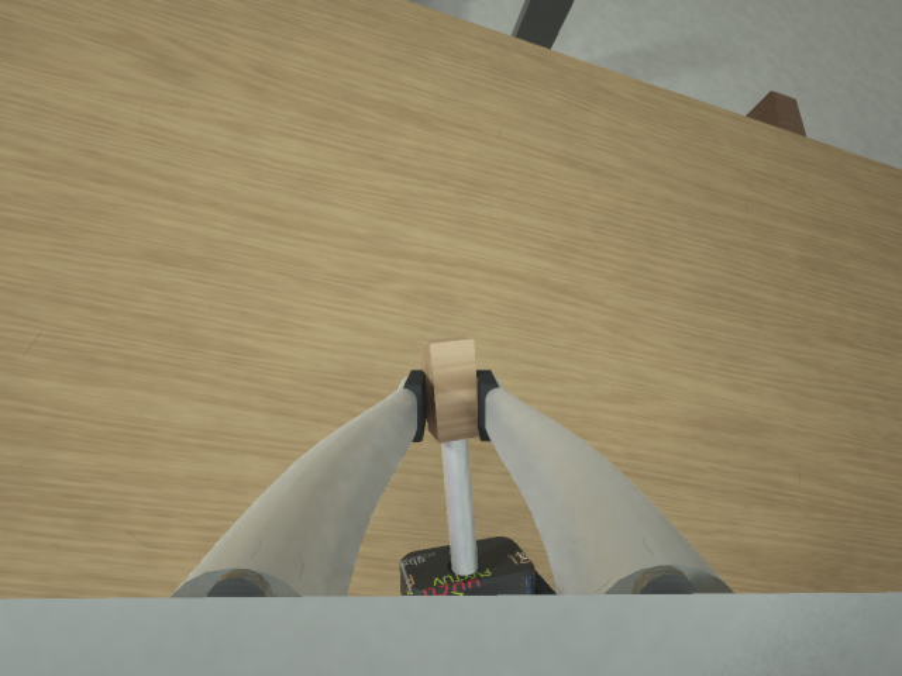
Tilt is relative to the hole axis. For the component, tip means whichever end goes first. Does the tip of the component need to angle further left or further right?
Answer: Further left
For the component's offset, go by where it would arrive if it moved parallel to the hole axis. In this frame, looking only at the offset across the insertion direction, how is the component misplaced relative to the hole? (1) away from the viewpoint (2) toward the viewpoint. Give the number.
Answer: 2
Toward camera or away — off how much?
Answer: 3.8 mm toward the camera.
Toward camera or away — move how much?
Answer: 3.8 mm away from the camera.
